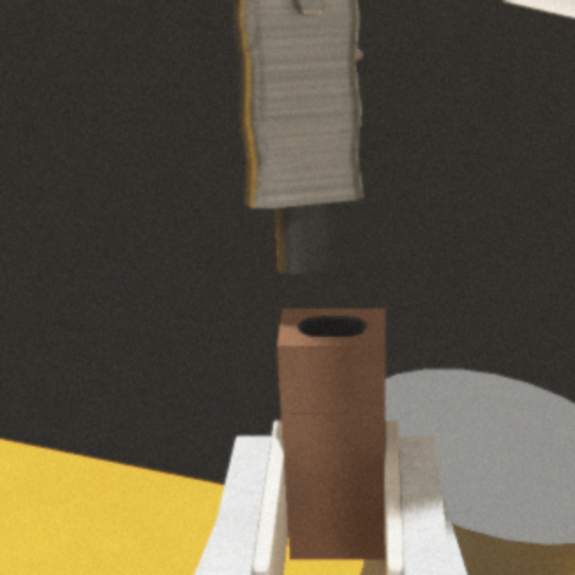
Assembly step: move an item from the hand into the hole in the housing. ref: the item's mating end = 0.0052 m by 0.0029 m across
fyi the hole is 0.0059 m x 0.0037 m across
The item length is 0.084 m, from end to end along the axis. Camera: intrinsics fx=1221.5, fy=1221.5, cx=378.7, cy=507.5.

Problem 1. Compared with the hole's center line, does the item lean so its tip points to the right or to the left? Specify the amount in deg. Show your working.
Tip at (307, 269)
20 mm back along its center line: (296, 24)
If it were straight, that would be at (297, 32)
The difference has a component of 1.5 px to the left
At about 12.57 px/mm, that's 1.5 / 12.57 = 0.1 mm
Its rear end leans asin(0.1 / 20) = 0° that way
Final answer: 0°
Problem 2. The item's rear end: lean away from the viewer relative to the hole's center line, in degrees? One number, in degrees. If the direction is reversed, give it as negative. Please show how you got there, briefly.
If it were straight, the item would be seen about 66° from end-on
It's seen about 77° from end-on
Its rear end leans 77 - 66 = 11° away from the viewer, so its tip points toward the viewer
Final answer: 11
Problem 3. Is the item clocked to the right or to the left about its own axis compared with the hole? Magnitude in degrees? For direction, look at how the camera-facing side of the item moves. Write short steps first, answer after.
Across its tip, its midline runs from (279, 272) to (334, 266)
Matched to the hole, that would run from (278, 269) to (336, 268)
So it's rolled about 24° to the right
Final answer: right, 24°
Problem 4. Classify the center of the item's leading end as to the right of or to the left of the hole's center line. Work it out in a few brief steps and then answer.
Tip at (307, 269), hole at (332, 326)
Gap along the axis ≈ 5.6 mm
Pushed straight in, it lands at (309, 326)
Its miss has a component of 23.1 px to the left
Scale that way ≈ 11.07 px/mm
Offset = 23.1 / 11.07 = 2.1 mm
Final answer: left
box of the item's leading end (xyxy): [278, 264, 335, 274]
